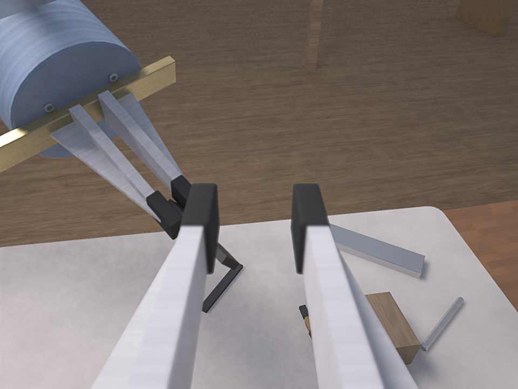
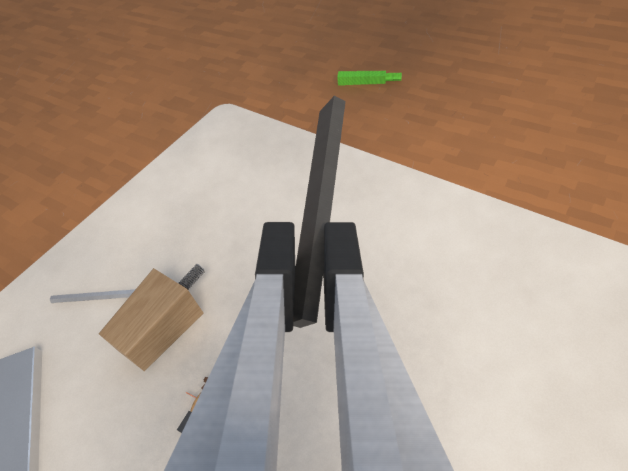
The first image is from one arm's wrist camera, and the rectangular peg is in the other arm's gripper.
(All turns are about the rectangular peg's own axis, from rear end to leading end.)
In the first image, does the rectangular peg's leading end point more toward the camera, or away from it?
toward

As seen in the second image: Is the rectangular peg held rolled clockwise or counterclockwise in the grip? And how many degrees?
clockwise, 27.9°
